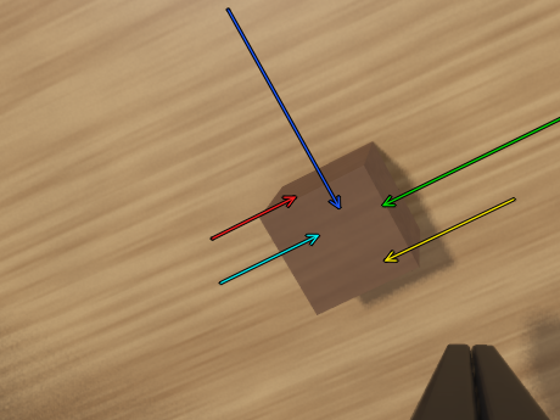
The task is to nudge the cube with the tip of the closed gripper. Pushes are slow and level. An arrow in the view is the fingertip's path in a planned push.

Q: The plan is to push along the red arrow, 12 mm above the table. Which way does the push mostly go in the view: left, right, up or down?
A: right

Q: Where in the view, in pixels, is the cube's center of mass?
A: [346, 224]

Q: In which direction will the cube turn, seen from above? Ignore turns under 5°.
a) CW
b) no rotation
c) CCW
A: a
